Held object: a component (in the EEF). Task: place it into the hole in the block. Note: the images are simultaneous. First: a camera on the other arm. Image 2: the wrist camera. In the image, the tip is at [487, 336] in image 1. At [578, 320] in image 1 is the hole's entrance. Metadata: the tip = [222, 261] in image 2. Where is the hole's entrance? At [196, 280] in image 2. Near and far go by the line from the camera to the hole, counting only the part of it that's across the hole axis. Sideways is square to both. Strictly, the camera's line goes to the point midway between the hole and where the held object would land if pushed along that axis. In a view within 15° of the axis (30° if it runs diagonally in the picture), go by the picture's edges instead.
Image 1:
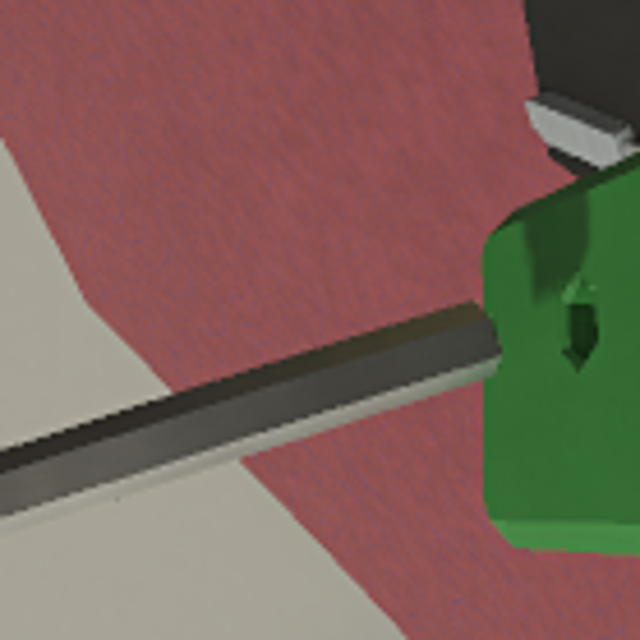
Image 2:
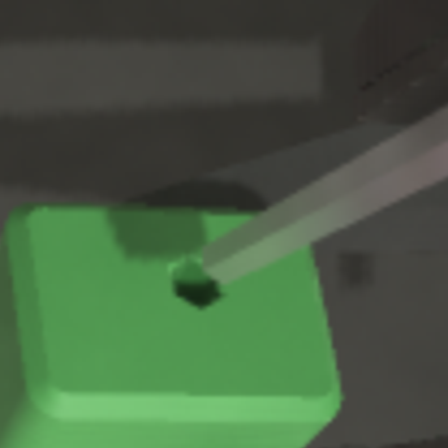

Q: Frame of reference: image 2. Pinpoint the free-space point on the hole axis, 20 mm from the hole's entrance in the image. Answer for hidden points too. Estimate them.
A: [263, 177]

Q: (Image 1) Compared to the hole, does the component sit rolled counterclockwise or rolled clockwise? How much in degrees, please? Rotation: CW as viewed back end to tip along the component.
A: clockwise, 4°

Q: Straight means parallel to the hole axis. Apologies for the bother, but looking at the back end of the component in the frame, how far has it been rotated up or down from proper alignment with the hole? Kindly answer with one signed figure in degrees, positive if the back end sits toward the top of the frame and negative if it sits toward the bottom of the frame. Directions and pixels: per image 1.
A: -19°

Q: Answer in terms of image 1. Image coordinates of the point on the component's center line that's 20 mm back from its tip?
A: [196, 429]

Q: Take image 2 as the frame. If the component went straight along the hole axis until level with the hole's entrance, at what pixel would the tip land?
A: [201, 292]

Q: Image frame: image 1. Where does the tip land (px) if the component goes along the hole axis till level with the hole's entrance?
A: [580, 341]

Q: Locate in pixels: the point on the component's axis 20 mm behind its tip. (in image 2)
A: [302, 219]

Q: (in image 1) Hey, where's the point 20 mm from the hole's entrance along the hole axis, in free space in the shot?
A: [283, 305]

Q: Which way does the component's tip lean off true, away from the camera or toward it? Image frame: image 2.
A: Away
